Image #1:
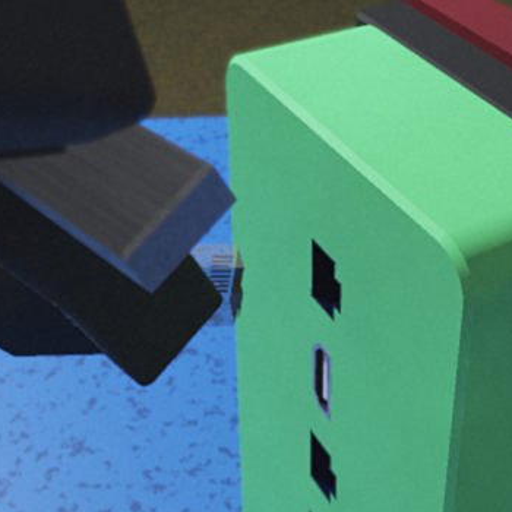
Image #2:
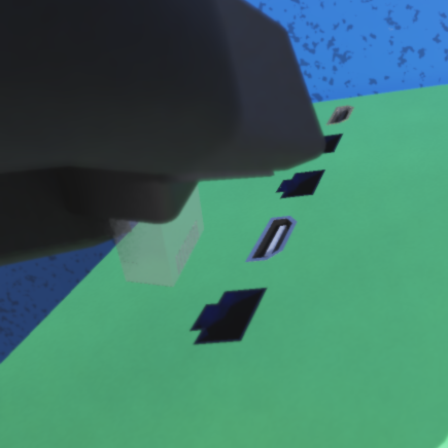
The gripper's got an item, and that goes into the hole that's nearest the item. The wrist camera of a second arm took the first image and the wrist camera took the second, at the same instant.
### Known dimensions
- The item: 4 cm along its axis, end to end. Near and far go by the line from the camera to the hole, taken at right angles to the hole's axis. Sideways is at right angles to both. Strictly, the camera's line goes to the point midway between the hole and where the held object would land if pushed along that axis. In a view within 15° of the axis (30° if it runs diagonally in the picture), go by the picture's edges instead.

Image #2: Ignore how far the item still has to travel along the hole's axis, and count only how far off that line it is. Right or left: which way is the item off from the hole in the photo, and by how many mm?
Left, 5.4 mm
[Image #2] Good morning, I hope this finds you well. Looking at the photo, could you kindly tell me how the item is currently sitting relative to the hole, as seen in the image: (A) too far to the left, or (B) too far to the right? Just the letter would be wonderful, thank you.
A
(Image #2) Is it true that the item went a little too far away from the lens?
No
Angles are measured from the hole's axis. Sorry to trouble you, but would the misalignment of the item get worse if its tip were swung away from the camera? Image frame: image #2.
Yes
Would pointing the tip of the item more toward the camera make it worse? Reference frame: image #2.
No
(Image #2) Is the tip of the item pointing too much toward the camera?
No
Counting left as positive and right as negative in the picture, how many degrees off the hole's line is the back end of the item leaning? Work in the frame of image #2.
-7.9°
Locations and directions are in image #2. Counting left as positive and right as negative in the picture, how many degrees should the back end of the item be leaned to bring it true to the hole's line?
7.9°
